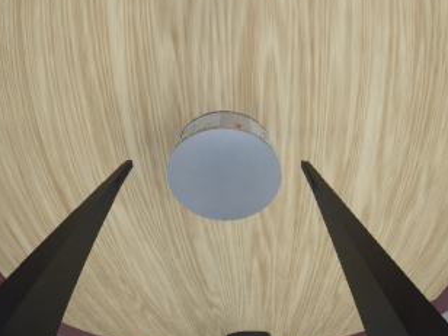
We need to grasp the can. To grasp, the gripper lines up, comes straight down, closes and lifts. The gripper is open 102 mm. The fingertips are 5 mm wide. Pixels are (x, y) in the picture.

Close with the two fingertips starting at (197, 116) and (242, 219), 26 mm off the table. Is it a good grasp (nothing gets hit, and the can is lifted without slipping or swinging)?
Yes
